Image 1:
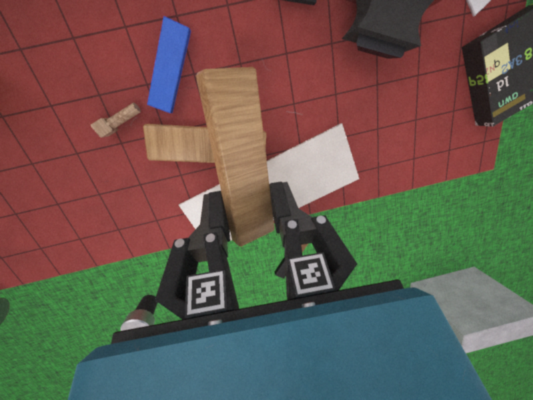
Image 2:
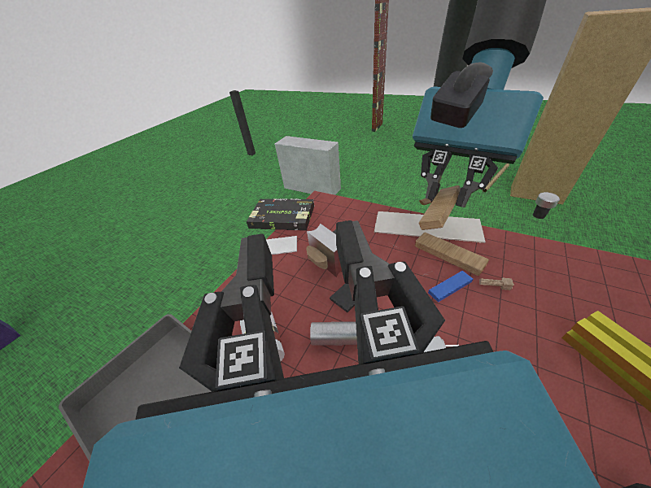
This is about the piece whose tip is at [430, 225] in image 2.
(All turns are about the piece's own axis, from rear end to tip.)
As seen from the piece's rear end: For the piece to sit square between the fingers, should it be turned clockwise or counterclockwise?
Counterclockwise
